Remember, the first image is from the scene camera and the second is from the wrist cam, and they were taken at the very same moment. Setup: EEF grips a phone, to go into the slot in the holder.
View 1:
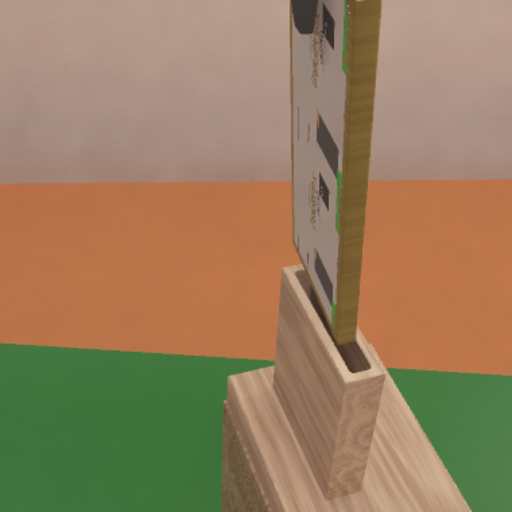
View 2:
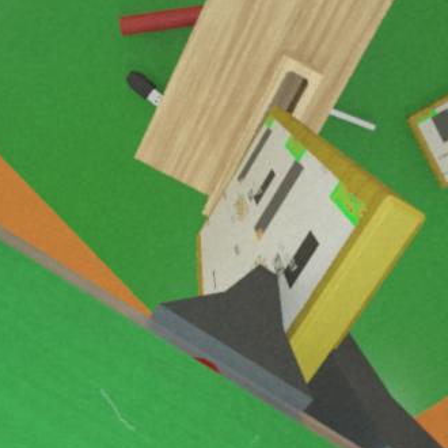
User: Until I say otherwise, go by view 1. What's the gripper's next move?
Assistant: Swing the phone's tail end 4° right and 7° farther from the camera, pivoting on its leading end. Twist it 3° counterclockwise, as seen from its tail end. Shift the phone 4.6 mm right and 11.3 mm closer to the camera. Then push it straight in.

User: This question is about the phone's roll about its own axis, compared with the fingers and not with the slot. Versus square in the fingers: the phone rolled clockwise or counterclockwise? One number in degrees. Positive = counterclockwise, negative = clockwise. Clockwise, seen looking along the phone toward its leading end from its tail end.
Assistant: 3

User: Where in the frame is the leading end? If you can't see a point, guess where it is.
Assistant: (322, 290)

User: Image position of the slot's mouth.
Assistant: (331, 316)

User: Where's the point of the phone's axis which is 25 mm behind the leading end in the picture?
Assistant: (323, 244)

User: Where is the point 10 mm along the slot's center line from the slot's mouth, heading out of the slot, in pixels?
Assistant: (333, 297)

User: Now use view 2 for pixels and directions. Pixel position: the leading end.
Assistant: (242, 177)

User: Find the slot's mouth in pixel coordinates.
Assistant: (260, 148)

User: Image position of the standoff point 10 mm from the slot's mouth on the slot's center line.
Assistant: (259, 153)

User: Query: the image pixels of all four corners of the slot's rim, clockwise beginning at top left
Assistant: (288, 69), (310, 81), (234, 220), (214, 210)

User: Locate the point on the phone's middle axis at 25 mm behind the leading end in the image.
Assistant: (247, 193)

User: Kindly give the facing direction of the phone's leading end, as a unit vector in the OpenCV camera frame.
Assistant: [-0.06, -0.33, 0.94]

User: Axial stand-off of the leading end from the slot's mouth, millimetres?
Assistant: 2.9 mm

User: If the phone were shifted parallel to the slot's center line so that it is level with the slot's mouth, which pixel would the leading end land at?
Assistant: (242, 175)

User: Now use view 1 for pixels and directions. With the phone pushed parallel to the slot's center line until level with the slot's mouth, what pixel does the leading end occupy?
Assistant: (321, 295)

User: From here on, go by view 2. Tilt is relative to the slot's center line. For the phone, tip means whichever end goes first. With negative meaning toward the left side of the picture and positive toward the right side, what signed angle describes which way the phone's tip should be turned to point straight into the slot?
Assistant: +8°

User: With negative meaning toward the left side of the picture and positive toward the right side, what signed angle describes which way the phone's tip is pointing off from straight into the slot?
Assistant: -8°
